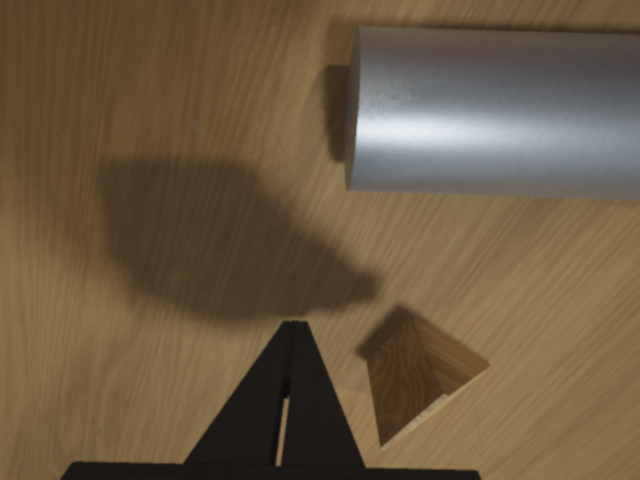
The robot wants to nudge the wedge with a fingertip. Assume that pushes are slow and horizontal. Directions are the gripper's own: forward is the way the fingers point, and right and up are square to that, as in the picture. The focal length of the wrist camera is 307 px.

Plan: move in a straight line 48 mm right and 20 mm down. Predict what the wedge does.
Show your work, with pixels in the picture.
The push goes from (295, 328) to (412, 369).
In the picture, it goes mostly right.
The center of mass is at (424, 379). Projected to the push's height, it's at (422, 373).
The push's line passes through the center of mass.
Pushing right, through the center of mass, slides it with almost no turn.
Answer: It slides along with almost no turn.
